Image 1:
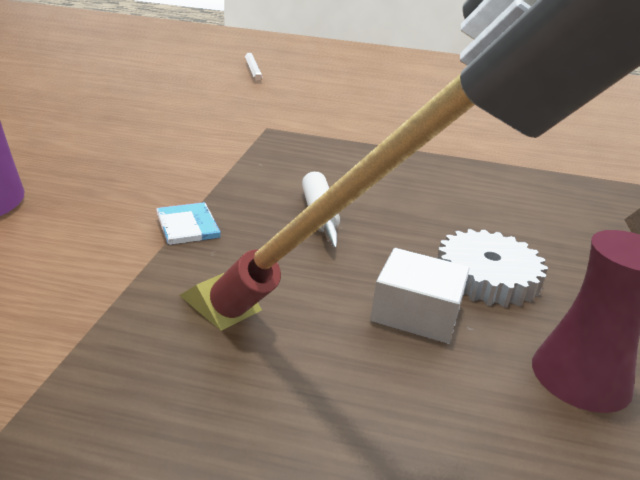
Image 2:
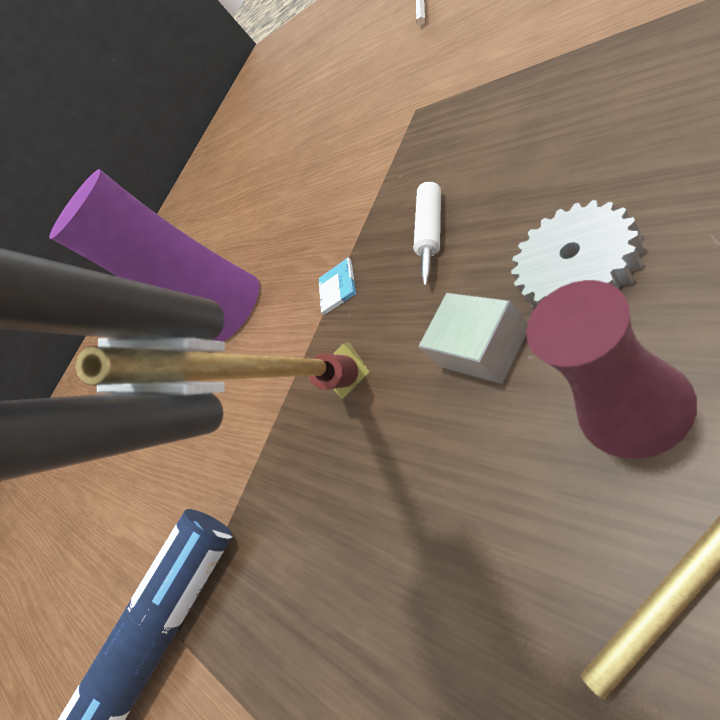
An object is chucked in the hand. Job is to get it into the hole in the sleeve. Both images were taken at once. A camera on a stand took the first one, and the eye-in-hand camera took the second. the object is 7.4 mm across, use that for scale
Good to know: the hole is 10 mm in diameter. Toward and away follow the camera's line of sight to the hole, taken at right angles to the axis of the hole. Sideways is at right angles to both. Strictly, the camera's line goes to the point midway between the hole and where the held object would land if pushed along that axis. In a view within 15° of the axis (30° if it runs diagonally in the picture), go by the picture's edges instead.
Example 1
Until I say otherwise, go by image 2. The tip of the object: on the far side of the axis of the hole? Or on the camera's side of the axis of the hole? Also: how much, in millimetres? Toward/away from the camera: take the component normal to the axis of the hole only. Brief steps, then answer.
Image 2: tip at (318, 367), hole at (324, 371)
Image 1: tip at (263, 259), hole at (260, 270)
Let g be the gap along the axis, d the offset away from image 2's camera, and s the offset downward in image 2
s ≈ -2.0 mm
In image 2 it looks 2.8 mm out along the axis: 0.32 g + 0.95 d + 0.01 s = 2.8
In image 1 it looks 3.4 mm out along the axis: 0.55 g - 0.43 d - 0.72 s = 3.4
Solving: g = 4.7 mm, d = 1.4 mm
So: 1.4 mm to the far side
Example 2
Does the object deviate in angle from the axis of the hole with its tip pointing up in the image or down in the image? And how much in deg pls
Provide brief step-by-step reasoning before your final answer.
Tip at (318, 367)
50 mm back along its center line: (275, 367)
If it were straight, that would be at (272, 366)
The difference has a component of 0.2 px down in the image
At about 2.79 px/mm, that's 0.2 / 2.79 = 0.1 mm
Its rear end leans asin(0.1 / 50) = 0° that way
So: 0 degrees
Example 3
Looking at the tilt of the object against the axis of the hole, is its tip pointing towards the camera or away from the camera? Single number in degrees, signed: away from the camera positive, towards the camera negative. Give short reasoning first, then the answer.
If it were straight, the object would be seen about 19° from end-on
It's seen about 18° from end-on
Its rear end leans 19 - 18 = 1° towards the camera, so its tip points away from the camera
So: 1
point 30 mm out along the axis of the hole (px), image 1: (299, 235)
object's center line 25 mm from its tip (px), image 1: (298, 230)
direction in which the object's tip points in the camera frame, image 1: [-0.52, 0.40, 0.75]
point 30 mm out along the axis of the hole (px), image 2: (300, 371)
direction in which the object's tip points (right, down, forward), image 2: [0.22, 0.02, 0.97]
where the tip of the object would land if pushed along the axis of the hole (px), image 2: (321, 367)
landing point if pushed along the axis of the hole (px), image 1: (258, 264)
